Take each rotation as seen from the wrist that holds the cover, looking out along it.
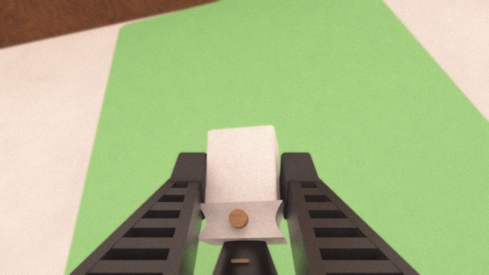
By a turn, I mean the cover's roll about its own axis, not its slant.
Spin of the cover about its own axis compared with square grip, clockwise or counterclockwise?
counterclockwise

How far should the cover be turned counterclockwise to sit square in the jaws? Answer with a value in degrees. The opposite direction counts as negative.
-10
